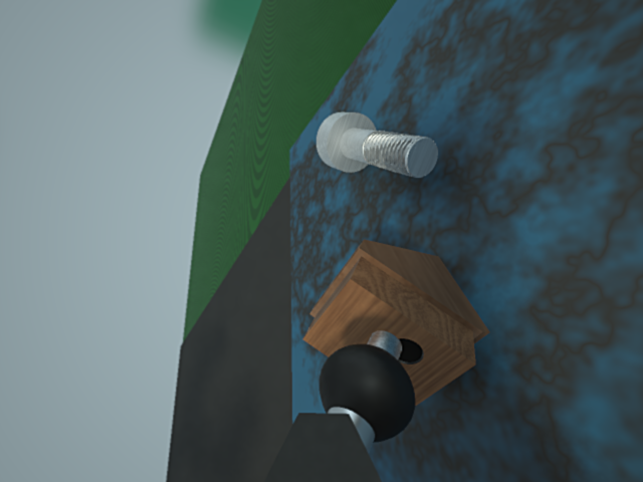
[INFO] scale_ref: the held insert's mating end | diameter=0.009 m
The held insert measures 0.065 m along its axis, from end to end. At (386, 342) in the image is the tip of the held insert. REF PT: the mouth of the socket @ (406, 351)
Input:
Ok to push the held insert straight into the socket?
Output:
No. Tilt the held insert's rear end 8° right and 6° toward the camera, pivoting on its leading end. Shift the held insert 5.9 mm right and 8.6 mm away from the camera. Then slide it straight in.

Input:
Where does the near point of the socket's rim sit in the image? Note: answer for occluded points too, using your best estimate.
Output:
(408, 340)

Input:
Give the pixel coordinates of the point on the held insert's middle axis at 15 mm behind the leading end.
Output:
(367, 386)

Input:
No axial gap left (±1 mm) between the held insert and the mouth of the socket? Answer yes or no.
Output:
No

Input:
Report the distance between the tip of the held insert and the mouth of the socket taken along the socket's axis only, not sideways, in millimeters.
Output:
7.2

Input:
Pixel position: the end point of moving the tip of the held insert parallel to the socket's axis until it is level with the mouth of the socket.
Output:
(390, 325)
